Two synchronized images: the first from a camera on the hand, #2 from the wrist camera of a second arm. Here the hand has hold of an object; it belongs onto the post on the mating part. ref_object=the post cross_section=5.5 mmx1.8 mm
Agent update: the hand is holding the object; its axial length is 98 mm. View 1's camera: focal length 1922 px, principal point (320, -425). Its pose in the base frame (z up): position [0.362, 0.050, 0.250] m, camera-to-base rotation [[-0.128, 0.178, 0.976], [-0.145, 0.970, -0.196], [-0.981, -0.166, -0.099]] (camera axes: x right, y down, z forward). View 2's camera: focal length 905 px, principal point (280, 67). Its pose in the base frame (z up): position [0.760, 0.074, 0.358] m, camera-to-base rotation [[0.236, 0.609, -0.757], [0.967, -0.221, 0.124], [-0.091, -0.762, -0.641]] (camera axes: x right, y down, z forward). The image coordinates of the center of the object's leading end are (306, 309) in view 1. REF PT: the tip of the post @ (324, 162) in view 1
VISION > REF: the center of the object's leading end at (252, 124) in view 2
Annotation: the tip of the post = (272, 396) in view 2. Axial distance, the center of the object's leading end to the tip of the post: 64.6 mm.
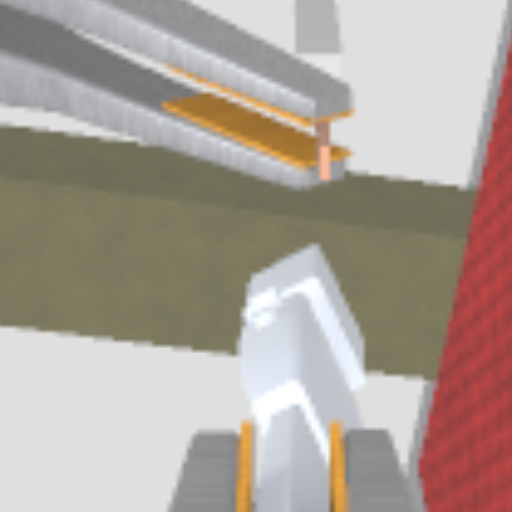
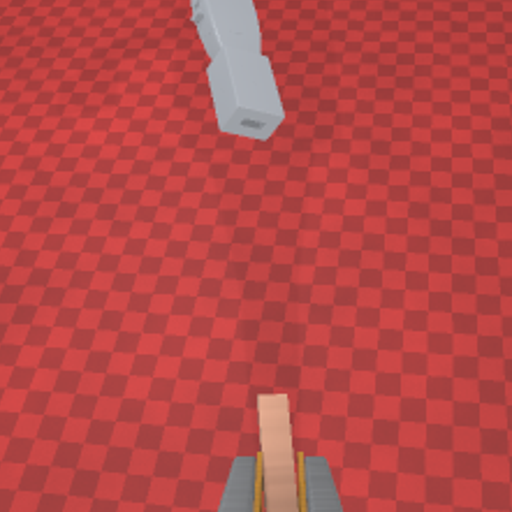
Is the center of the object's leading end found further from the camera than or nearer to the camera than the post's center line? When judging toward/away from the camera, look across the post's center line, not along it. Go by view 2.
nearer
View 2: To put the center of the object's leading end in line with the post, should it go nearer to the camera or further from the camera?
further
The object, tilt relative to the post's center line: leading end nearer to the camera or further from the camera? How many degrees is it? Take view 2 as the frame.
further, 2 deg
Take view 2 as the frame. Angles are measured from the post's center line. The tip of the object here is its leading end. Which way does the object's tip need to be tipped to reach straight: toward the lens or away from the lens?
Toward the lens, by 2°.
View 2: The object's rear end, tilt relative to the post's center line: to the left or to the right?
left
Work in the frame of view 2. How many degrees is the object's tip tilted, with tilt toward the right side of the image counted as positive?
7°
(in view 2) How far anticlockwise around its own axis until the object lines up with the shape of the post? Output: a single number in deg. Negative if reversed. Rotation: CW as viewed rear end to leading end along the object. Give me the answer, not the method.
-26
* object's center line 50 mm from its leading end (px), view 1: (300, 422)
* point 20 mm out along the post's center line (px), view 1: (327, 200)
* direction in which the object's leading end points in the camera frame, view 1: [0.01, 0.16, 0.99]
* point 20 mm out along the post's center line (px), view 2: (264, 301)
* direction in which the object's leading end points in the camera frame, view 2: [0.21, 0.71, -0.67]
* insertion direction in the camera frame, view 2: [0.09, 0.70, -0.71]
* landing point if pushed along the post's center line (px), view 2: (275, 388)
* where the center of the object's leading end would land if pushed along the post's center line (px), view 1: (302, 165)
